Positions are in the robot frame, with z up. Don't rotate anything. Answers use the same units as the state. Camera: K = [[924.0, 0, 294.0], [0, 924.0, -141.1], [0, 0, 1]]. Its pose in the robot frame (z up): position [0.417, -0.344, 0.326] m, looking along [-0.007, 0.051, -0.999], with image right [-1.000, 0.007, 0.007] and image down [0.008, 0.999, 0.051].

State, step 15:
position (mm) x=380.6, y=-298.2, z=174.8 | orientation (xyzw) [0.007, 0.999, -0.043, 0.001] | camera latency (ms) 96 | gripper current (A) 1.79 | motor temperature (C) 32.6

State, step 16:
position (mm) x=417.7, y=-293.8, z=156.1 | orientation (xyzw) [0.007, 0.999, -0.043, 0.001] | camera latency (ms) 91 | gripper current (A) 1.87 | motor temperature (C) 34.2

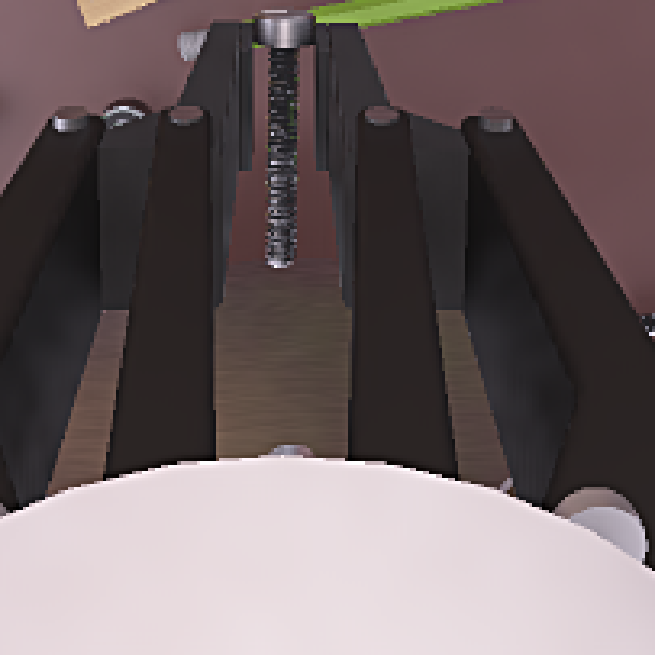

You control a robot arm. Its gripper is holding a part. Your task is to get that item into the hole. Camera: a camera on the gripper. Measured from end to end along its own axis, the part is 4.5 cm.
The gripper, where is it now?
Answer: x=417.7, y=-293.8, z=156.1

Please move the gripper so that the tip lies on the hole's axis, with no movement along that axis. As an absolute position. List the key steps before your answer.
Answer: Now at x=417.7, y=-293.8, z=156.1
Move by x=-0.8, y=0.0, z=14.6
x: 417.7 - 0.8 = 416.9
y: -293.8 + 0.0 = -293.8
z: 156.1 + 14.6 = 170.7
Answer: x=416.9, y=-293.8, z=170.7
